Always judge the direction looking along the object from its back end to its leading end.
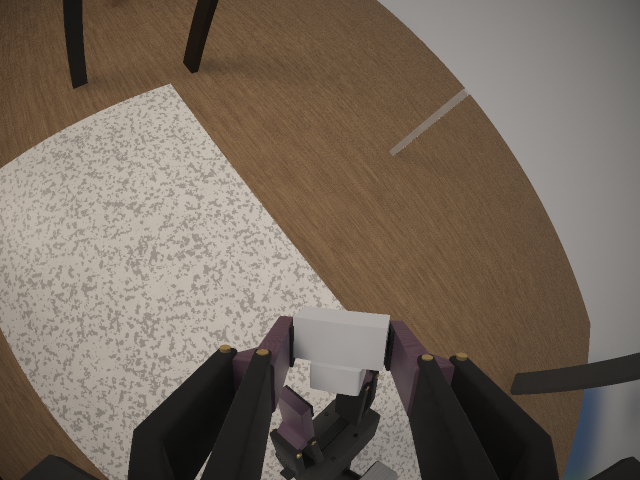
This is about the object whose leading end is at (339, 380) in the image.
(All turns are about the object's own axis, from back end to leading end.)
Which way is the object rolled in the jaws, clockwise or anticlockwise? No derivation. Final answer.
clockwise
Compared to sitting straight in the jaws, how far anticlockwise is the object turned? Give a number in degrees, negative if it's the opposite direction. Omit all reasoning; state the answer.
-14
